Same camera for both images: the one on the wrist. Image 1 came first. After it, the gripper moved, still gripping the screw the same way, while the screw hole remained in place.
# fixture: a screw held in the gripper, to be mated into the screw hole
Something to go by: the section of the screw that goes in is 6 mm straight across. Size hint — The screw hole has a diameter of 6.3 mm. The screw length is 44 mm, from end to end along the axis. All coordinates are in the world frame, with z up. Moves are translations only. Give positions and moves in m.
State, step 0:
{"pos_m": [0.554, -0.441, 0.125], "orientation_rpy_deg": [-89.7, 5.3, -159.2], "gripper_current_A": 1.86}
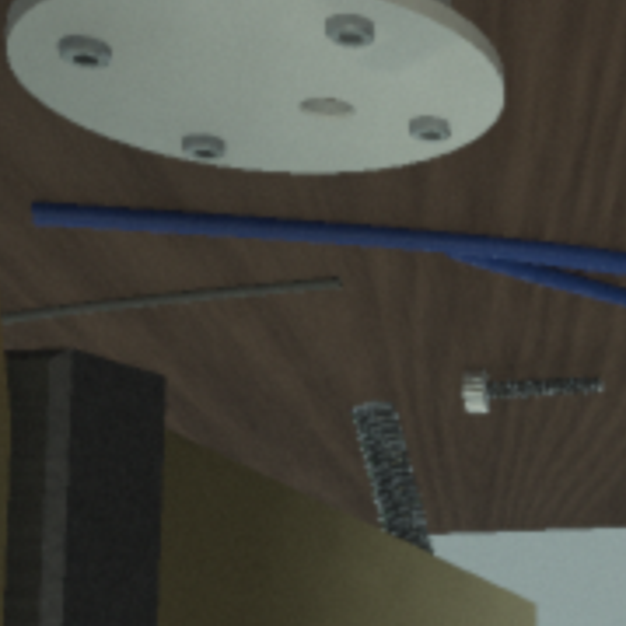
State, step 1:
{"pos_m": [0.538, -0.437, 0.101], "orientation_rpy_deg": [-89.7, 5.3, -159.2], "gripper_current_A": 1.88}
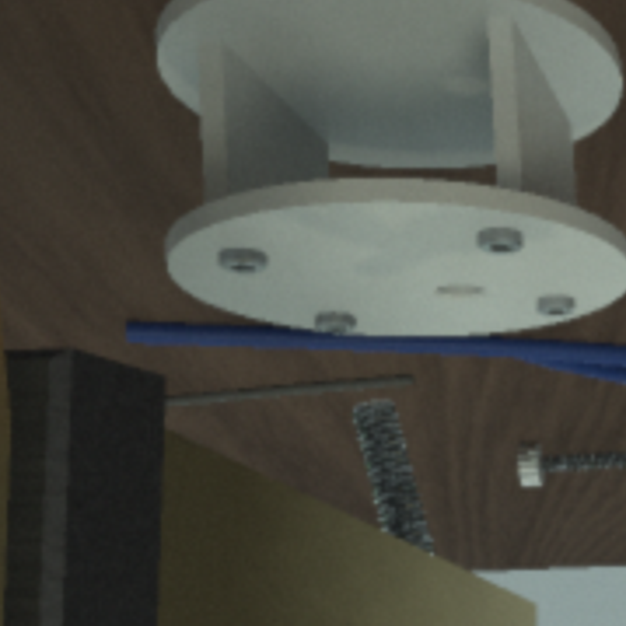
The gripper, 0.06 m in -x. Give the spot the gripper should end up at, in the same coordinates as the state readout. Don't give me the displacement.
[0.478, -0.437, 0.101]

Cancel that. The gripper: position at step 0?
[0.554, -0.441, 0.125]
